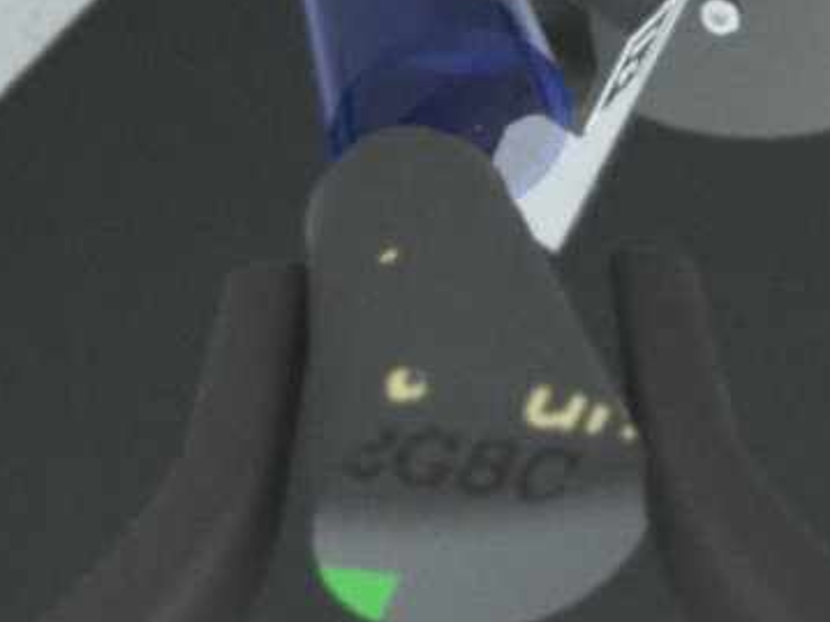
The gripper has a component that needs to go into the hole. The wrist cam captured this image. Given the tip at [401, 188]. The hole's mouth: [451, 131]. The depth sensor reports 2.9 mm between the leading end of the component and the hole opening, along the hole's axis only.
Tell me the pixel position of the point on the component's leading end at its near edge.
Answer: [384, 129]

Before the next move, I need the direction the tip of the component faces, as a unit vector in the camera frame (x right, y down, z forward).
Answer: [-0.15, -0.49, 0.86]

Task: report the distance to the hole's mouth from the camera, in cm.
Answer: 10.0 cm

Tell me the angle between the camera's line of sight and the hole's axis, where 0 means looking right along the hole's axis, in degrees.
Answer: 39°

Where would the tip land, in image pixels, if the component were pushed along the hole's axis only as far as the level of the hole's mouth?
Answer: [396, 165]

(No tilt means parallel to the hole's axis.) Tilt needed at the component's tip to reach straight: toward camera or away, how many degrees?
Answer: Toward, 6°

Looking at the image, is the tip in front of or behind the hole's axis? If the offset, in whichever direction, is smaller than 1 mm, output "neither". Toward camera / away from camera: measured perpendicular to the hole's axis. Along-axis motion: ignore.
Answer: behind

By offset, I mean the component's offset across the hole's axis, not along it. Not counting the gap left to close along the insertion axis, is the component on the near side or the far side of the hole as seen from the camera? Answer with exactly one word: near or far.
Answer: far
